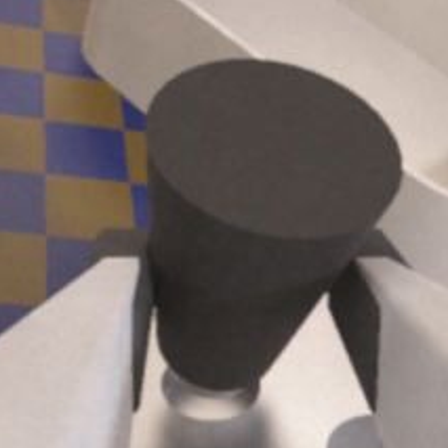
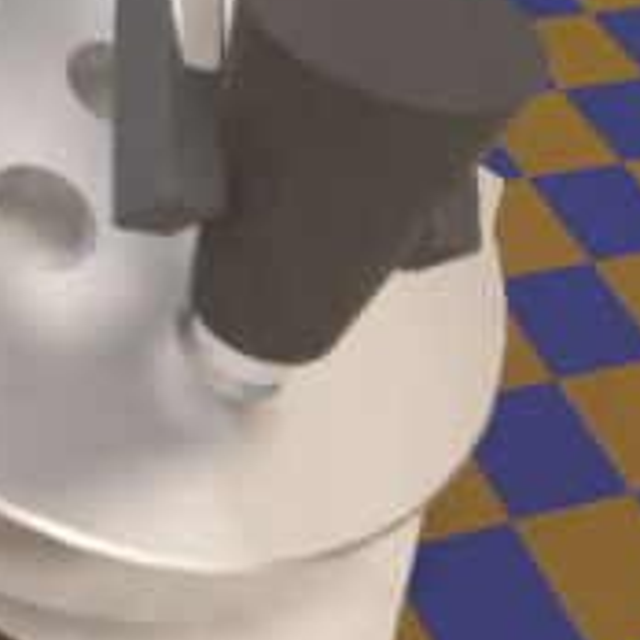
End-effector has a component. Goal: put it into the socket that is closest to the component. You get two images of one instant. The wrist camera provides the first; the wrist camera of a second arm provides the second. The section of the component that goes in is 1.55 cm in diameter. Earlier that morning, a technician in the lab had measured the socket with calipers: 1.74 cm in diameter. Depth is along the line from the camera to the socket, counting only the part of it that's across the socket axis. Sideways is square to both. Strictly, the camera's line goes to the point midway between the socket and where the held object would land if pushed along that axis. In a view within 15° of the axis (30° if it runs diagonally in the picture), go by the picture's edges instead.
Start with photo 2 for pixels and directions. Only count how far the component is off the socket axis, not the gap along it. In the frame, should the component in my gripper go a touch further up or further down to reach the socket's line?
up

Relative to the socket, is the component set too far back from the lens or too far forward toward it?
Too far forward toward the lens, 1.0 mm.

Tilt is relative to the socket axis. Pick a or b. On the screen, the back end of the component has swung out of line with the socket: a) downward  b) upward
b
